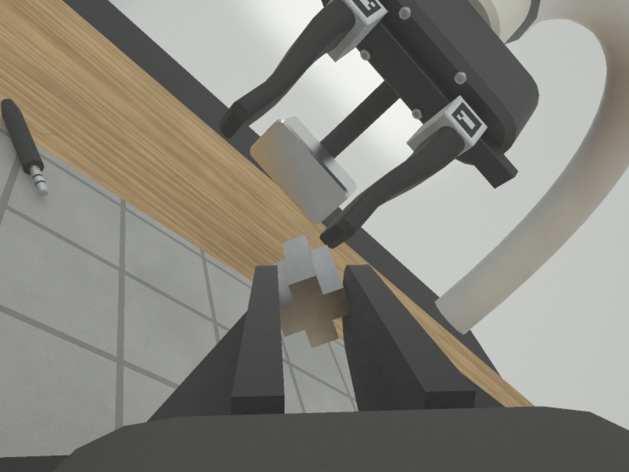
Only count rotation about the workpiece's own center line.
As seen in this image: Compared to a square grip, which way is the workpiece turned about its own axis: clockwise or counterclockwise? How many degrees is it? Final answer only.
counterclockwise, 20°
